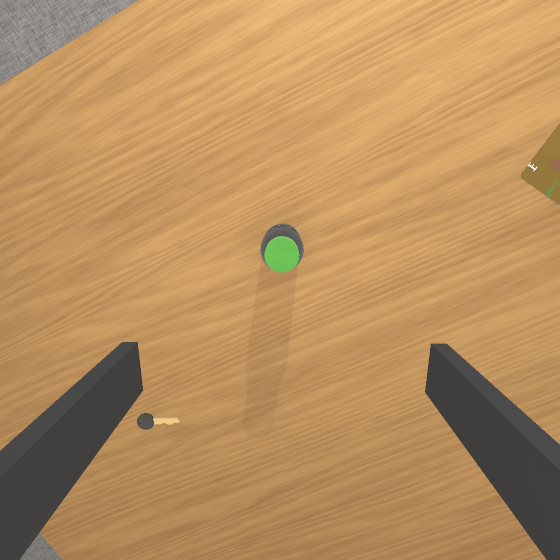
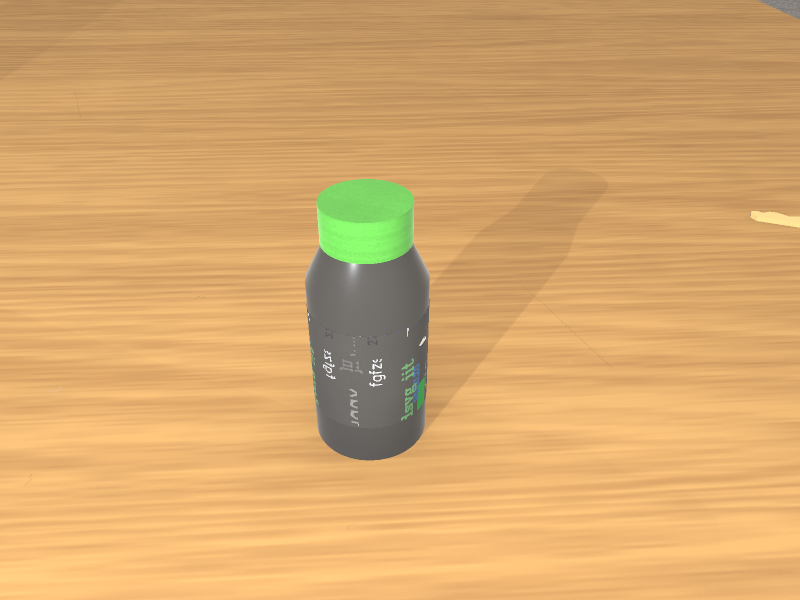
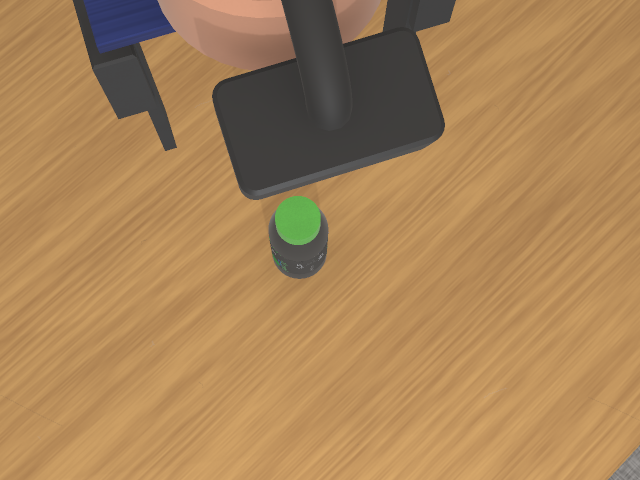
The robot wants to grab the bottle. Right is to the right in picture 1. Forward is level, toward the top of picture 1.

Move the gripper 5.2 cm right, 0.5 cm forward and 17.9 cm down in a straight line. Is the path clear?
No.
